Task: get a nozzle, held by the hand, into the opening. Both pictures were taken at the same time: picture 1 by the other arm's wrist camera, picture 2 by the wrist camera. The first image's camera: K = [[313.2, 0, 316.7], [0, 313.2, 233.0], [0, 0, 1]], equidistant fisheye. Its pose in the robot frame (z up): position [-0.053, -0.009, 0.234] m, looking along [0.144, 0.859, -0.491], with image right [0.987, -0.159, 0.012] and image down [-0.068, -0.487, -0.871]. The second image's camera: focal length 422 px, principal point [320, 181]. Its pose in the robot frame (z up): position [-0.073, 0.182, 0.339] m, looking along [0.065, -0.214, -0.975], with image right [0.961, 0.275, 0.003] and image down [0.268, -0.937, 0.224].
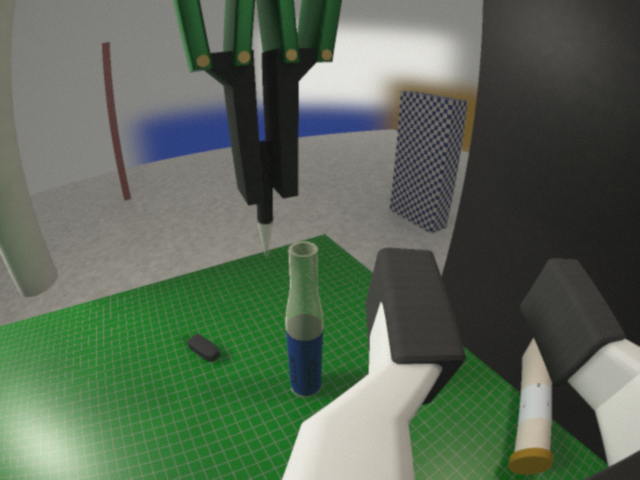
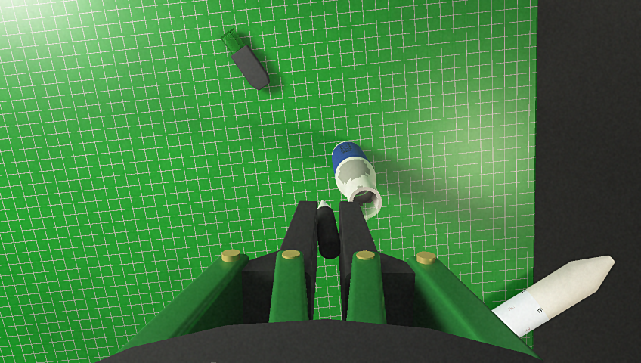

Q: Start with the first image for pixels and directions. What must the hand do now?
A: Move the nozzle 19.8 mm to the right and 6.0 mm away from the viewer. Then slide it straight in.
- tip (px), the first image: [266, 256]
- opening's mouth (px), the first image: [303, 248]
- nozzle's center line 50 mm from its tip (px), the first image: [263, 164]
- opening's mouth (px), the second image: [365, 202]
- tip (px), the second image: [322, 201]
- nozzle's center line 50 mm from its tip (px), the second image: [328, 238]
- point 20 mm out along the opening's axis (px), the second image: [370, 215]
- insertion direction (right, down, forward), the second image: [0.00, -0.22, 0.97]
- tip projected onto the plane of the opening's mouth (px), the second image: [322, 201]
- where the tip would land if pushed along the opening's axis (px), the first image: [266, 256]

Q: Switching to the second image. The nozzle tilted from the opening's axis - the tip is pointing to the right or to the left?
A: left

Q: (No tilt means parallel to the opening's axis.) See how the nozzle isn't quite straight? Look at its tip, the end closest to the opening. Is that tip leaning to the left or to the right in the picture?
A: Left
